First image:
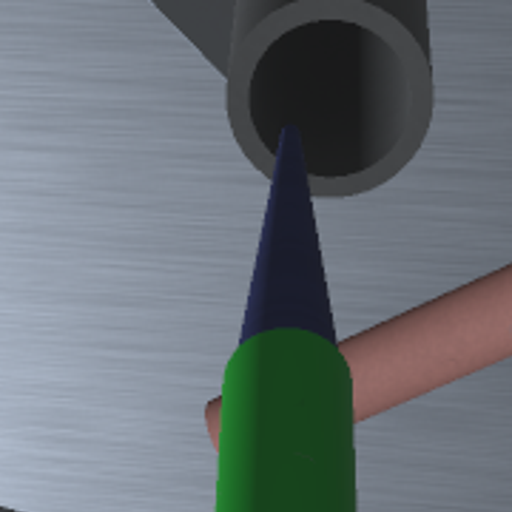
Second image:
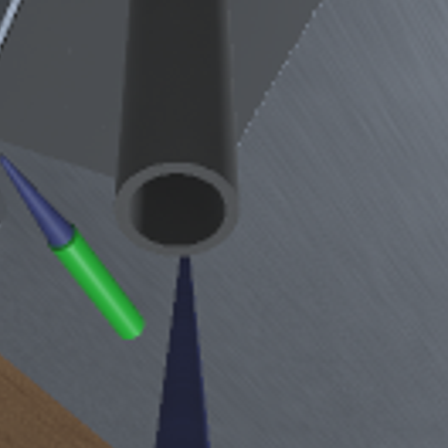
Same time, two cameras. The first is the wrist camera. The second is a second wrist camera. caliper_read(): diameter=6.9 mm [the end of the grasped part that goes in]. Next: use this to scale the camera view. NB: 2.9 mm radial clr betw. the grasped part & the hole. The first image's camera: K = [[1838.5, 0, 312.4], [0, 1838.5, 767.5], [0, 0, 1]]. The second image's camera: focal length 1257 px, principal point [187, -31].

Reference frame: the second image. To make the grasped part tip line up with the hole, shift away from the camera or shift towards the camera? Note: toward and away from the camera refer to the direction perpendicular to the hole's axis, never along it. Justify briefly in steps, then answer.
The second image: leading end at [185, 259], hole at [176, 210]
The first image: leading end at [290, 133], hole at [329, 100]
Let g be the gap along the axis, d the offset away from the second image's camera, and s the offset to the right in the second image
s ≈ 1.1 mm
In the second image it looks 6.1 mm out along the axis: 0.68 g + 0.73 d = 6.1
In the first image it looks -2.9 mm across the axis (right is positive): -0.92 d - 0.4 s = -2.9
Solving: g = 6.1 mm, d = 2.7 mm
=> Towards
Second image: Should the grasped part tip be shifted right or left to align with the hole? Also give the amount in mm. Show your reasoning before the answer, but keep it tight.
Leading end at [185, 259], hole at [176, 210]
Gap along the axis ≈ 6.0 mm
Pushed straight in, it lands at [185, 226]
Its miss has a component of 8.3 px right
Scale that way ≈ 7.64 px/mm
Offset = 8.3 / 7.64 = 1.1 mm
=> 1.1 mm left
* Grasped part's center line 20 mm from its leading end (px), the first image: [289, 263]
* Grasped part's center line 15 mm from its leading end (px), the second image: [183, 350]
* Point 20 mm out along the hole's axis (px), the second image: [175, 329]
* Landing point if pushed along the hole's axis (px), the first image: [292, 99]
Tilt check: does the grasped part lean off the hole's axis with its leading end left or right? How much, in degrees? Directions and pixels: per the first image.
1 deg left
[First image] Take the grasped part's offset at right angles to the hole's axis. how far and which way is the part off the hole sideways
2.9 mm left
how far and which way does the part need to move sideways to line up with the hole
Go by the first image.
2.9 mm right
